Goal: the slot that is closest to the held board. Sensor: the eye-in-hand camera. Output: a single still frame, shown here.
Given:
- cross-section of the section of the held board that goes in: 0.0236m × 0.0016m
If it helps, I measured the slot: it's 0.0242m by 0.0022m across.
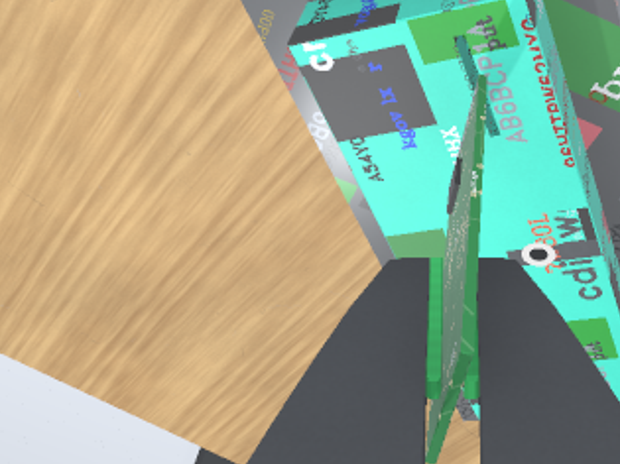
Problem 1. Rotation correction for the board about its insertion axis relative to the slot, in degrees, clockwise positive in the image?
-29
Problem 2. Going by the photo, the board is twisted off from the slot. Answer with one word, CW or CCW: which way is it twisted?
CW
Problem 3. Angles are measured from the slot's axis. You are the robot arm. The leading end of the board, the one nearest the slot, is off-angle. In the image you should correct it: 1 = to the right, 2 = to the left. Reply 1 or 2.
1
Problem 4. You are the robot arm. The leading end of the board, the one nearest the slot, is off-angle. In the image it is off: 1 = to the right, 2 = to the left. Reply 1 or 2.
2
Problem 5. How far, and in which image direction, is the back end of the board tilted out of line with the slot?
2° to the right
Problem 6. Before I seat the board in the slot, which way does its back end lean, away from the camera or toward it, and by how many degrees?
Toward the camera, by 4 degrees.
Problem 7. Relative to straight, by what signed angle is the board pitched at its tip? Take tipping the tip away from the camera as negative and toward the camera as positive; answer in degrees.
-4°
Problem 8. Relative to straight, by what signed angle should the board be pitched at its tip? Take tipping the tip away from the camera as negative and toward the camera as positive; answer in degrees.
+4°
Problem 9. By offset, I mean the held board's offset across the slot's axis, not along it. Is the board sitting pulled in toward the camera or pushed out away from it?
Pushed out away from the camera, 5.1 mm.
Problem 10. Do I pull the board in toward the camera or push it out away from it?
Pull it in toward the camera, 5.1 mm.
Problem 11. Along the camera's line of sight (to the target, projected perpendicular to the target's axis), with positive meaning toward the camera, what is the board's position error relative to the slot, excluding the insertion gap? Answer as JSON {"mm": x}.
{"mm": -5.1}
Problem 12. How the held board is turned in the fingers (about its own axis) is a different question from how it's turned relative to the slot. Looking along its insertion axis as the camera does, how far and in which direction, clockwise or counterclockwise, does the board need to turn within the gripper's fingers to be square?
It needs to turn 12° counterclockwise in the fingers.
